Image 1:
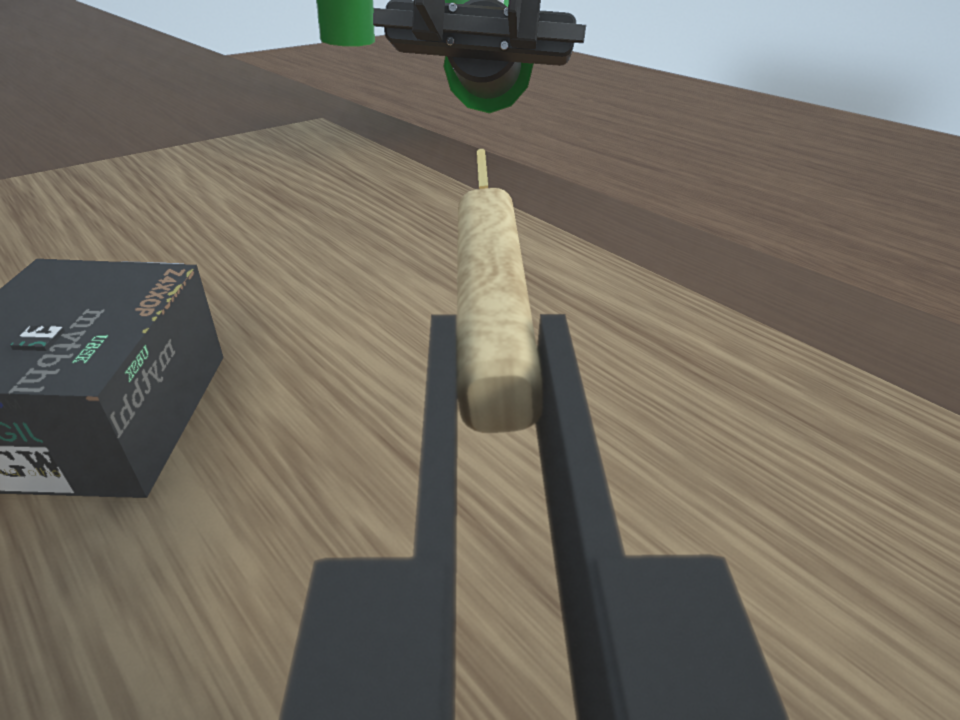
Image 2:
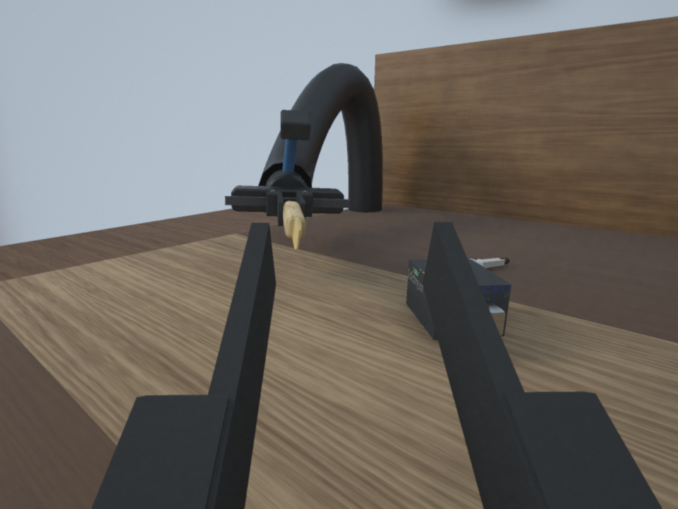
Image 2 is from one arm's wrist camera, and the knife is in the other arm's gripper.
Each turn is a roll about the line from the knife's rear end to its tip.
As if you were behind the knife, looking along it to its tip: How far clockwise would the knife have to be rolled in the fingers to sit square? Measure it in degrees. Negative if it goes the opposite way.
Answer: 6
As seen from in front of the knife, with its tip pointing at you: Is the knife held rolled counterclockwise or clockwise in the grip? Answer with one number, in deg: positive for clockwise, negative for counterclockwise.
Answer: 6
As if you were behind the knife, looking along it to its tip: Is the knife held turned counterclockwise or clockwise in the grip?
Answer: counterclockwise
